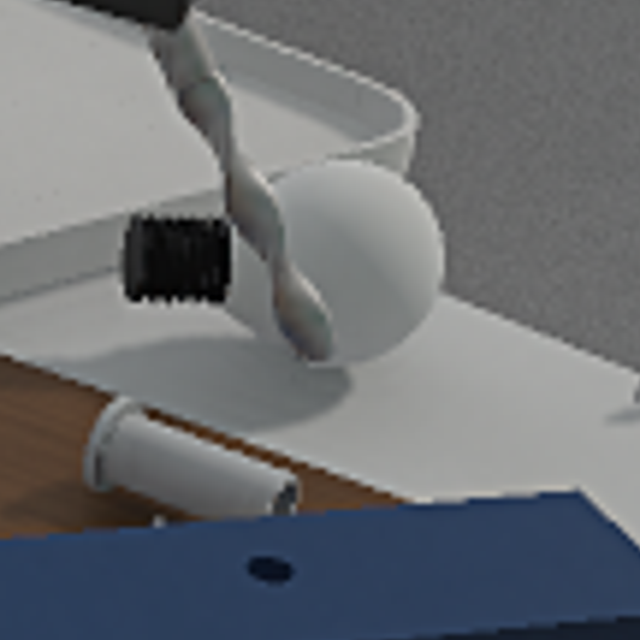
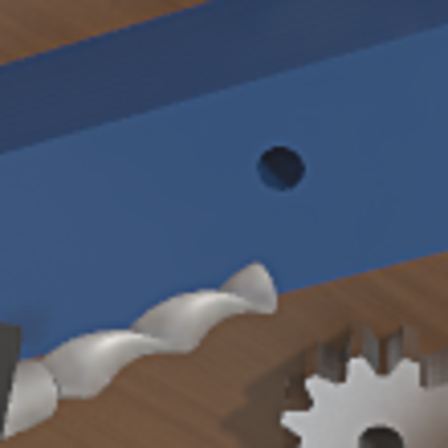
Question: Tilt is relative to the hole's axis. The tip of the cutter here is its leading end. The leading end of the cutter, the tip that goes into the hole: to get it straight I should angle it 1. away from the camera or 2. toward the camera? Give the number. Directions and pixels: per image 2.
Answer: 2
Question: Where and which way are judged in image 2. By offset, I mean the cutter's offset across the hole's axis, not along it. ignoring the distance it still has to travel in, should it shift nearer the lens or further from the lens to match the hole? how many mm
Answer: nearer the lens, 0.9 mm
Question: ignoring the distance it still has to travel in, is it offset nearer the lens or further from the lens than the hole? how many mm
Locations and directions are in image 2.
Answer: further from the lens, 0.9 mm
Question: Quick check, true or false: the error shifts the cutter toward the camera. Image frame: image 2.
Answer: False
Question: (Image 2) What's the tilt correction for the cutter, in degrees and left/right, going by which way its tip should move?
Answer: 32° left
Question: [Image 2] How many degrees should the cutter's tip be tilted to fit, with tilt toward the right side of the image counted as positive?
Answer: -32°
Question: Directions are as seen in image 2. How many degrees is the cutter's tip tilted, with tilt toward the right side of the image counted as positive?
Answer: 32°
